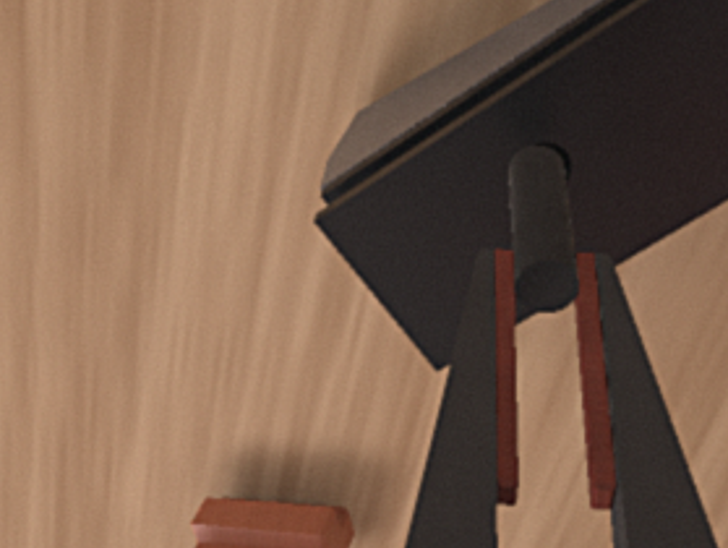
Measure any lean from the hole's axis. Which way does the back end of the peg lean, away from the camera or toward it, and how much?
Away from the camera, 5.6 degrees.
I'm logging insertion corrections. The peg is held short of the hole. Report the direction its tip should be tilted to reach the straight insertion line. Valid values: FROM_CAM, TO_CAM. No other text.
FROM_CAM
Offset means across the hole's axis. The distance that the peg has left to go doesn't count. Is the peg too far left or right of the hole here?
left
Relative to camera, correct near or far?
Far
